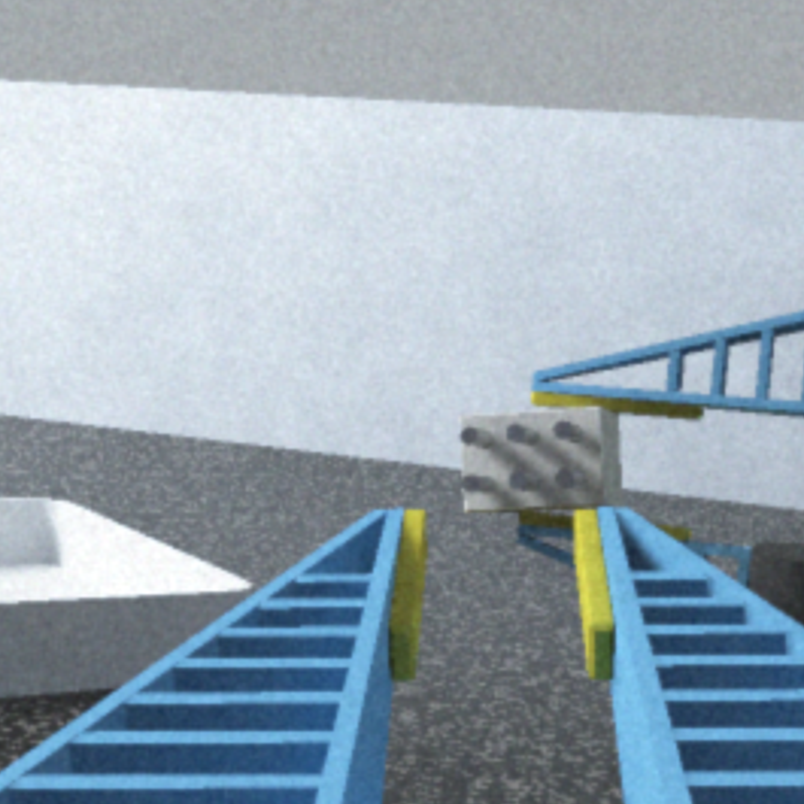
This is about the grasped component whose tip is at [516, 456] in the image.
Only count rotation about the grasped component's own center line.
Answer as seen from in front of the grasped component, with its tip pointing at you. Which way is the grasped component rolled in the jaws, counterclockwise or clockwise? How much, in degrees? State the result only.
8.5 degrees counterclockwise
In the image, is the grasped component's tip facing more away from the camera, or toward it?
toward
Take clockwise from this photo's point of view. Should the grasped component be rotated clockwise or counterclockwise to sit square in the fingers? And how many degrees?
8.5 degrees clockwise
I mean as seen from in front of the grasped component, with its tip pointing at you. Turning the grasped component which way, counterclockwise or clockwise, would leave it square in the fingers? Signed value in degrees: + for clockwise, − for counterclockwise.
+8.5
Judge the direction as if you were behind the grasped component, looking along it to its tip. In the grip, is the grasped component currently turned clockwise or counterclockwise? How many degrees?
8.5 degrees clockwise
